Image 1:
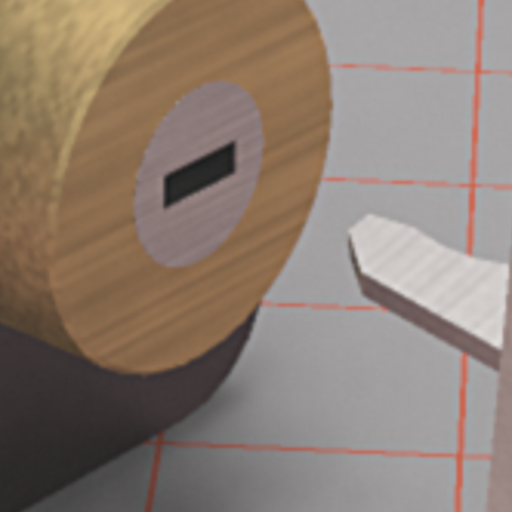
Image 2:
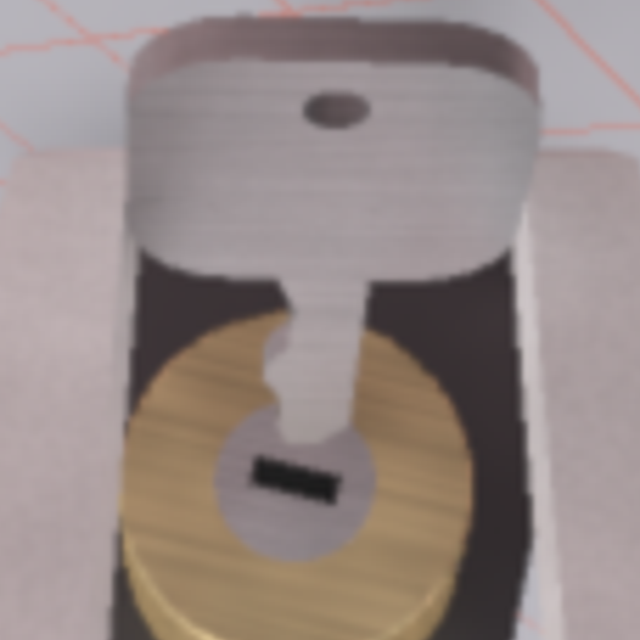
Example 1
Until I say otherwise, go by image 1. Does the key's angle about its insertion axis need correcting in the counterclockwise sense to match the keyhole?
No.
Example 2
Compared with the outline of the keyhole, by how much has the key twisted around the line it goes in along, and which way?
Anticlockwise, 14°.
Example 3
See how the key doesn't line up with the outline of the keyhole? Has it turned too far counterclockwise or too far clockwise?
counterclockwise
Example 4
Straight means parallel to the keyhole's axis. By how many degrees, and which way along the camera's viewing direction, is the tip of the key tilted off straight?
4° toward the camera
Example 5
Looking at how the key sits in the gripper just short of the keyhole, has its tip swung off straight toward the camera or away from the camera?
Its tip has swung 4° toward the camera.
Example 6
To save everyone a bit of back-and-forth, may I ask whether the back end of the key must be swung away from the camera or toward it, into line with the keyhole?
Toward
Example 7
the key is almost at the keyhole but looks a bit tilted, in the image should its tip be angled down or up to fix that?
its tip should be angled down.
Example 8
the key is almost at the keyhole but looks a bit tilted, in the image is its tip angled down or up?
its tip is angled up.
